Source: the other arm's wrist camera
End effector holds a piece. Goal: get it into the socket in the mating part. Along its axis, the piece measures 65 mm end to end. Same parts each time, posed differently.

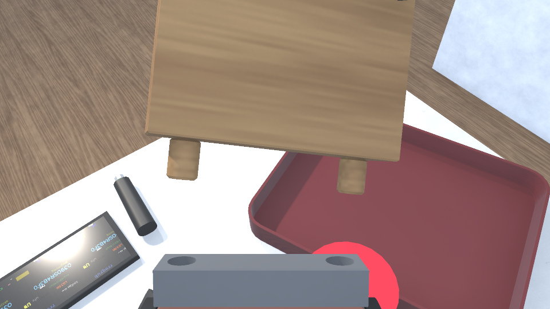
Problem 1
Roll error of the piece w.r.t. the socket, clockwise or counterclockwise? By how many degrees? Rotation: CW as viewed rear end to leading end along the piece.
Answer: 18° counterclockwise

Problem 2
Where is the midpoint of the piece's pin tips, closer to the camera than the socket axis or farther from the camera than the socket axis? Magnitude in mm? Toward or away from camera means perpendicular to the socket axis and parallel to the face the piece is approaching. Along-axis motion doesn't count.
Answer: 10.3 mm closer

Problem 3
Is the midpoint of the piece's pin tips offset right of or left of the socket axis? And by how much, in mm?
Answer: 2.5 mm right

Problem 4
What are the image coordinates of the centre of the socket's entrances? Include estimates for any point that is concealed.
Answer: (260, 260)

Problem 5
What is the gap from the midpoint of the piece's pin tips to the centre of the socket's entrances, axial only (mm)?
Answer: 20.7

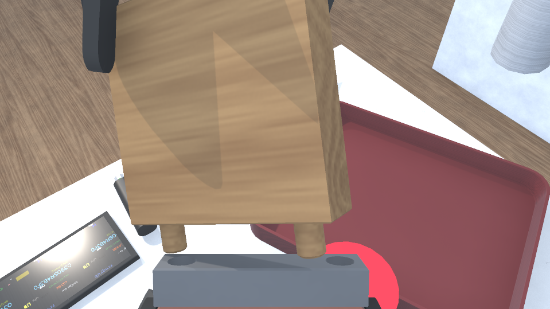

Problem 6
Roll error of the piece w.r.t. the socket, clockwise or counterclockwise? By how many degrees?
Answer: 30° clockwise

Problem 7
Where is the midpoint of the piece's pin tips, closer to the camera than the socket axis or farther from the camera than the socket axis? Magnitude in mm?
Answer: 2.9 mm closer

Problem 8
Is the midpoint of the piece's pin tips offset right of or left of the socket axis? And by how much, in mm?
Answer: 6.0 mm left

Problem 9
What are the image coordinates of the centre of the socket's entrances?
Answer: (260, 260)

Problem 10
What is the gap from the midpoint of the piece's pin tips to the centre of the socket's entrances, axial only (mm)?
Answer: 3.1

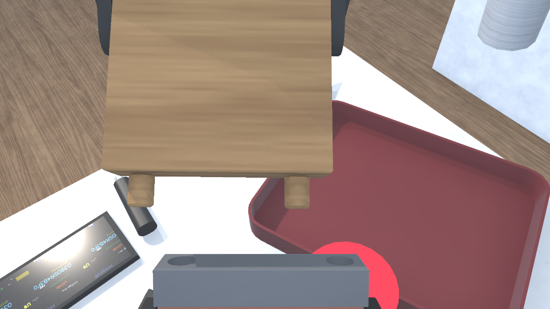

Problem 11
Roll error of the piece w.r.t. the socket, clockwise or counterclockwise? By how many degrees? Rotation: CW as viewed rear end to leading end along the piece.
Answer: 1° counterclockwise

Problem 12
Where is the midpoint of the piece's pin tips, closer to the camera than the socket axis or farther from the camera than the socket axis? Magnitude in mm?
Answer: 2.9 mm farther

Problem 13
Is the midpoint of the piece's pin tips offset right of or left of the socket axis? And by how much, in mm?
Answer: 10.7 mm left

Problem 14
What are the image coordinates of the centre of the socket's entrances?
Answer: (260, 260)

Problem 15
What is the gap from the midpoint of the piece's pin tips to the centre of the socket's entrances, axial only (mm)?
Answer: 13.3

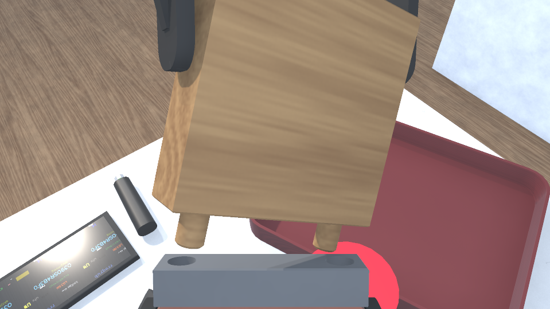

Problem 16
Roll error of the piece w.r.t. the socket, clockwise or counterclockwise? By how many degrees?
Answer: 33° counterclockwise

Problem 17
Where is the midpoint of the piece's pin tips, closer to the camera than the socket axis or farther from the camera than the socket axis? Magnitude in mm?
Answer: 2.9 mm closer

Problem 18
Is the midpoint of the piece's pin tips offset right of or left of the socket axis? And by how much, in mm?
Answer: 0.7 mm right

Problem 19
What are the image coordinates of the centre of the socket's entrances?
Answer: (260, 260)

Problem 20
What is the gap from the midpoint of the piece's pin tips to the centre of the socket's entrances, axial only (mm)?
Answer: 4.5

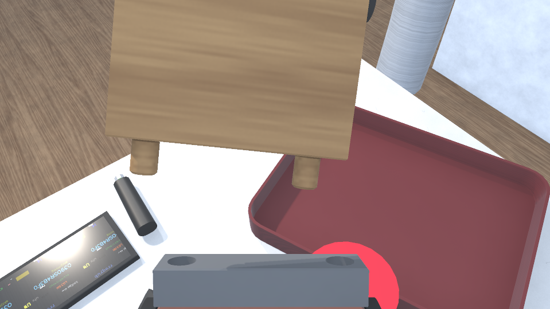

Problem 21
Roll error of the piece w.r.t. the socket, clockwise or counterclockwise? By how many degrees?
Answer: 9° counterclockwise

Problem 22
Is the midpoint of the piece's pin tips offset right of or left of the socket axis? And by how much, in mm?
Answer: 8.7 mm left

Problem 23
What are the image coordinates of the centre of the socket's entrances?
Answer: (260, 260)

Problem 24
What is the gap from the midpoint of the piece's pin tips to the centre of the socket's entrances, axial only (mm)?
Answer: 20.6

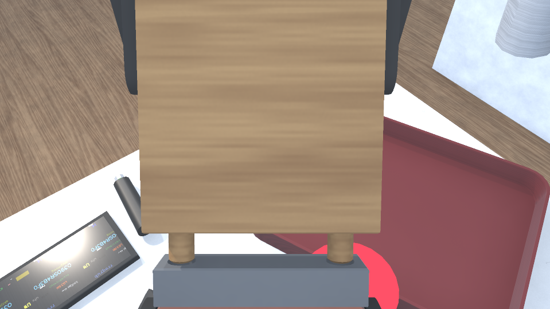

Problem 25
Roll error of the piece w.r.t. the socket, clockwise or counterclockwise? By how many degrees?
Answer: 0°

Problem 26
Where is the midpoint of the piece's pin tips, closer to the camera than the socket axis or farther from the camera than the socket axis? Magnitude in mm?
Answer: 0.0 mm

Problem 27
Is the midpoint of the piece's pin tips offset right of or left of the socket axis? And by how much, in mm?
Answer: 0.0 mm

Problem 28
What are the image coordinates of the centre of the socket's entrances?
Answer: (260, 260)

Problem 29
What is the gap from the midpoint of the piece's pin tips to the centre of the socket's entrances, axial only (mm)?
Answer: 0.1

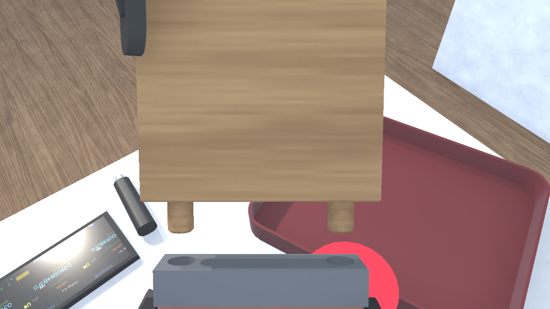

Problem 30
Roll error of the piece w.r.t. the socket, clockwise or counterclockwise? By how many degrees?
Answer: 0°

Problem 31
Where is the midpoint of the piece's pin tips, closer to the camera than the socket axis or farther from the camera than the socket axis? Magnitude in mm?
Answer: 0.2 mm closer

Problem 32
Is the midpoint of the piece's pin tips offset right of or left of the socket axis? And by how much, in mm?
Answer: 0.1 mm left

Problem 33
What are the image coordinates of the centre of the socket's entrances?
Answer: (260, 260)

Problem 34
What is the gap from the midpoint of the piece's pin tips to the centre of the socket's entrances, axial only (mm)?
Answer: 7.8

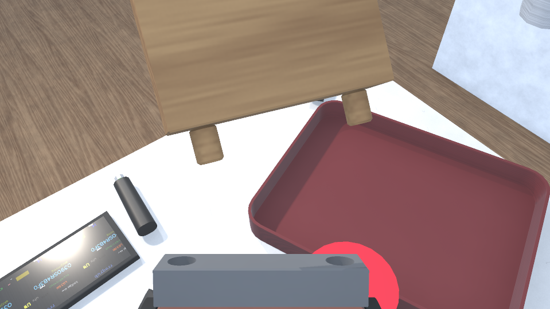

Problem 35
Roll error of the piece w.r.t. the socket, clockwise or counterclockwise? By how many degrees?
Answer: 16° counterclockwise

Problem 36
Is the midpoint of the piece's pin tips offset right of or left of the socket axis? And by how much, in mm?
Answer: 7.1 mm right

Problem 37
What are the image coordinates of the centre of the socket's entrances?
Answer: (260, 260)

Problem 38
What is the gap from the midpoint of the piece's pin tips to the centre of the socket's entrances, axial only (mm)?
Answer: 30.3
